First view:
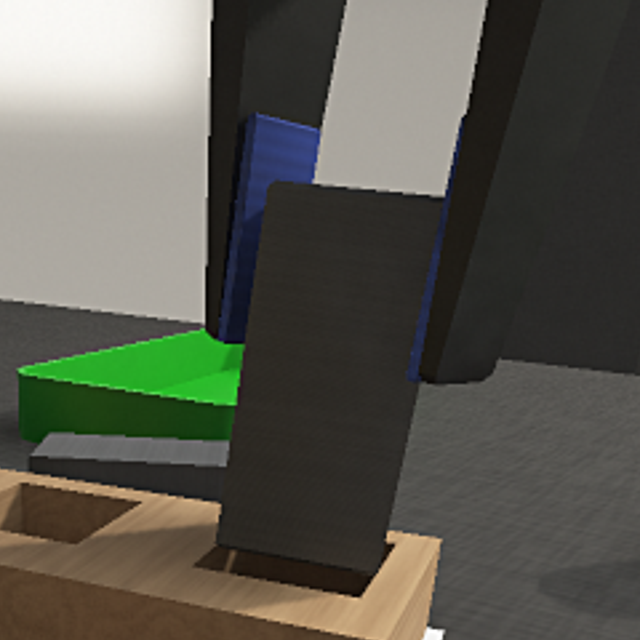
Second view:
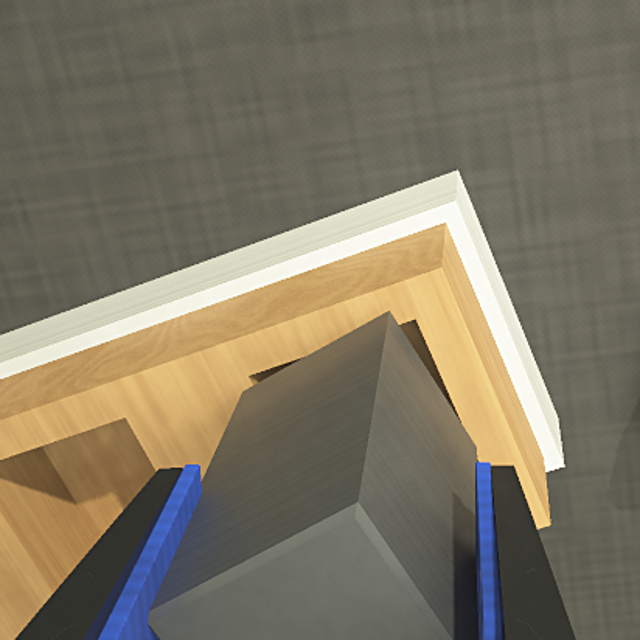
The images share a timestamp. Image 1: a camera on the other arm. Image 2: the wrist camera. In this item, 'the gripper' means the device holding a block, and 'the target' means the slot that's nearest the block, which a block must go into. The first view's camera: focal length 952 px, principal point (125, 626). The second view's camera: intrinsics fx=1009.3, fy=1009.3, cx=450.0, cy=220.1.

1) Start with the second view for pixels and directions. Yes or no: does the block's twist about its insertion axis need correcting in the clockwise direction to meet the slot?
Yes
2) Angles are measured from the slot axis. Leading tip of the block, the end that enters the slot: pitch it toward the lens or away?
Toward the lens
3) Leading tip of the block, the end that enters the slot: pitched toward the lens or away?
Away
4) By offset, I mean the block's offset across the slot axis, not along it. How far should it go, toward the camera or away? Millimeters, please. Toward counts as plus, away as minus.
-1.9 mm
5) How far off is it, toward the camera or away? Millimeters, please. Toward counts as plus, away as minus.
+1.9 mm
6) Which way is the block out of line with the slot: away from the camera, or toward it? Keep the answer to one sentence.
It is out of line toward the camera.
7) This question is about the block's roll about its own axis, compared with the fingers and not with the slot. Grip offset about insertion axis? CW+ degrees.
-30°
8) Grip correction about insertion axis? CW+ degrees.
+30°
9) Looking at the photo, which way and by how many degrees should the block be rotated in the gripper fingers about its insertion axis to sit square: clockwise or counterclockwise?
clockwise, 30°
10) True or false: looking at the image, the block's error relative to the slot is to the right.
False
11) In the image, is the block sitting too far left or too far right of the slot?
Left
